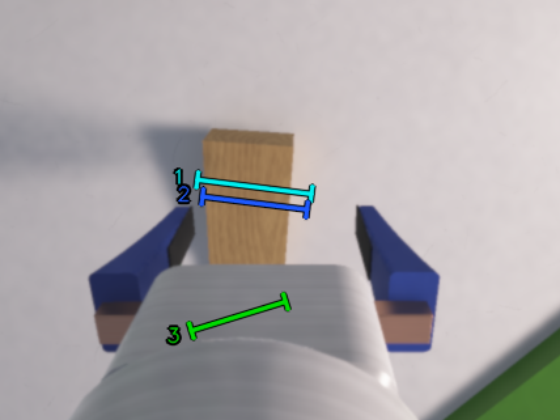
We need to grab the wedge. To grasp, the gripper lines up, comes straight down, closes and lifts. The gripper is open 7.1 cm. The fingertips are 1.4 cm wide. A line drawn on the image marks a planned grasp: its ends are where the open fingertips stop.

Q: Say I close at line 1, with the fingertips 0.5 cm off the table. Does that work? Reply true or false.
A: true
